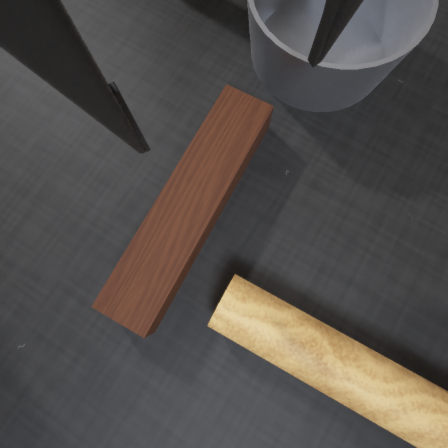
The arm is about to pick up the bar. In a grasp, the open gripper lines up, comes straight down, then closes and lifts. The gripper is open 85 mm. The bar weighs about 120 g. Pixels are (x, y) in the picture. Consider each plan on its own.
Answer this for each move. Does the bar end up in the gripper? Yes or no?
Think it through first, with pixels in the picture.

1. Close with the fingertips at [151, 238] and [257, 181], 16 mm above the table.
Way in: a finger hits the bar at [147, 237].
Answer: No

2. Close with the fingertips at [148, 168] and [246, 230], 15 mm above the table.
Way in: clear.
The fingers overlap it by 14 mm from their tips.
Width at the pads: 38 mm
Once gripped, the pads press on it about 5° from head-on.
Weight: about 120 g
Center of mass: [191, 205], 6 mm horizontally from the middle of where it's gripped
The pads can hold that.
Answer: Yes
